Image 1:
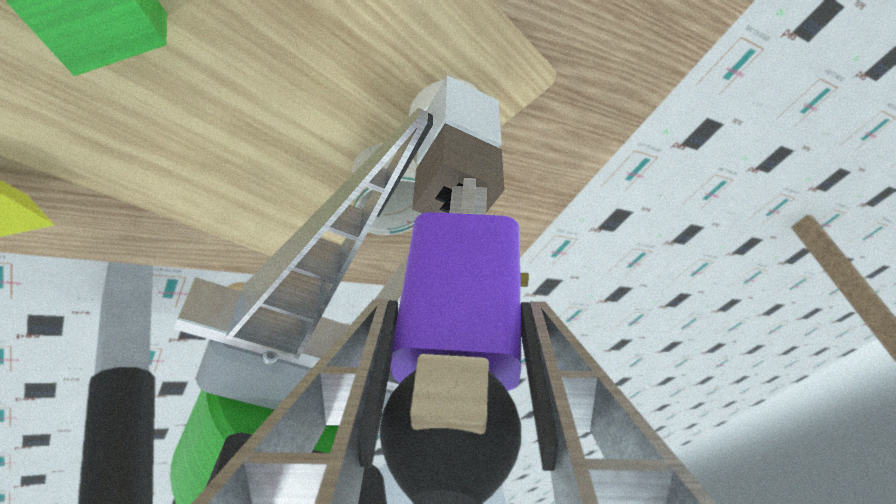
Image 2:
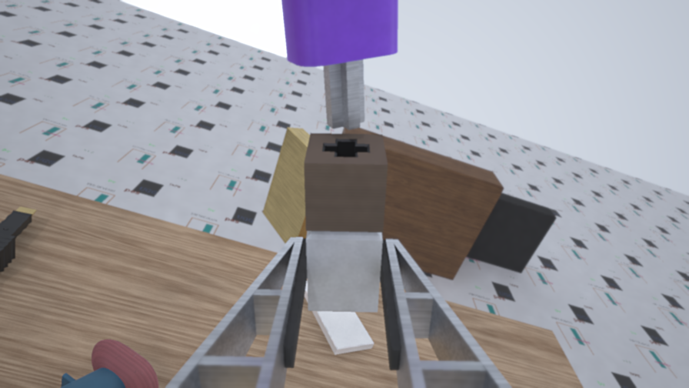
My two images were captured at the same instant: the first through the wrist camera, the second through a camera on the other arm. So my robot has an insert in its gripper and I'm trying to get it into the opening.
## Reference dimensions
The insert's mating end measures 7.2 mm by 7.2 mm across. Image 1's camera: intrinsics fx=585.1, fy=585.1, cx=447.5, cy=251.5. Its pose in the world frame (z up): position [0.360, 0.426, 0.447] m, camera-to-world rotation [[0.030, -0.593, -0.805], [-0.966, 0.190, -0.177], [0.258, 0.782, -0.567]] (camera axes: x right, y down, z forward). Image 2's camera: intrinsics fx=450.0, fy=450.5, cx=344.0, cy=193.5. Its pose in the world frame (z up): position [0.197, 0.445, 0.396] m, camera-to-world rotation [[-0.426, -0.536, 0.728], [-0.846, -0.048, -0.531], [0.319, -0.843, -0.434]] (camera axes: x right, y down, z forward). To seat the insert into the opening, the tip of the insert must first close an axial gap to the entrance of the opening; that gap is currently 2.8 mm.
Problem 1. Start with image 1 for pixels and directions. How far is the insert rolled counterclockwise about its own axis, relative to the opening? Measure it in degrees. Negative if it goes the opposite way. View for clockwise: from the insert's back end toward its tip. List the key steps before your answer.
Across its tip, its midline runs from (452, 190) to (487, 191)
Matched to the opening, that would run from (454, 184) to (484, 198)
So it's rolled about 28° counterclockwise
Answer: 28
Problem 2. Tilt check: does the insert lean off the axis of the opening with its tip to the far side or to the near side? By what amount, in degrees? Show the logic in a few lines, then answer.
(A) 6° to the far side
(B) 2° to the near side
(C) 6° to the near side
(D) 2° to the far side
If it were straight, the insert would be seen about 41° from end-on
It's seen about 39° from end-on
Its back end leans 41 - 39 = 2° to the near side, so its tip points to the far side
Answer: D
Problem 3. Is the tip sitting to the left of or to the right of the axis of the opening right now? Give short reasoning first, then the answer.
Tip at (469, 191), opening at (457, 200)
Gap along the axis ≈ 2.8 mm
Pushed straight in, it lands at (469, 182)
Its miss has a component of 12.1 px right
Scale that way ≈ 4.67 px/mm
Offset = 12.1 / 4.67 = 2.6 mm
Answer: Right
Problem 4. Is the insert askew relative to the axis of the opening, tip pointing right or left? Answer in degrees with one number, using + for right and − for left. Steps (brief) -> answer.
Tip at (469, 191)
50 mm back along its center line: (452, 406)
If it were straight, that would be at (470, 411)
The difference has a component of 18.0 px left
At about 6.73 px/mm, that's 18.0 / 6.73 = 2.7 mm
Its back end leans asin(2.7 / 50) = 3° that way, so its tip points right
Answer: 3
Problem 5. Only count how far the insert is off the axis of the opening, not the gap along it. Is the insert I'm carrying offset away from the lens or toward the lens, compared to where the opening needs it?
It's offset toward the lens.
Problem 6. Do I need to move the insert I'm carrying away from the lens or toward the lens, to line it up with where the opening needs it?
I need to move it away from the lens.
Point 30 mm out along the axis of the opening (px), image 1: (455, 310)
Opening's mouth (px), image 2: (346, 147)
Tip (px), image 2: (346, 123)
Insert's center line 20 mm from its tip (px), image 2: (341, 16)
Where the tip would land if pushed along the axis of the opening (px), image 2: (345, 136)
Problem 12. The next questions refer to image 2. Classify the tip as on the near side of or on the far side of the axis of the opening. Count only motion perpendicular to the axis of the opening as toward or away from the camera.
Far side
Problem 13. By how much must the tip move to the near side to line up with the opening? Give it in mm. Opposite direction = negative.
5.6
